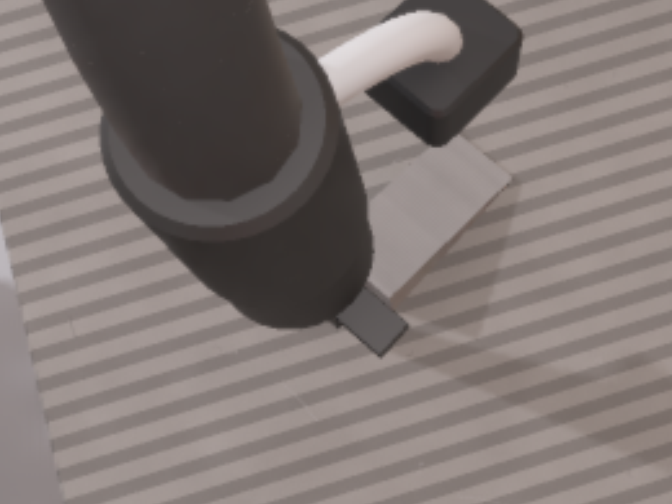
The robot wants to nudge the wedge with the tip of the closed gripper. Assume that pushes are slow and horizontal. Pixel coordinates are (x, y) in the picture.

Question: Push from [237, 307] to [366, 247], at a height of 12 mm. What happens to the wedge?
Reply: It slides along with almost no turn.
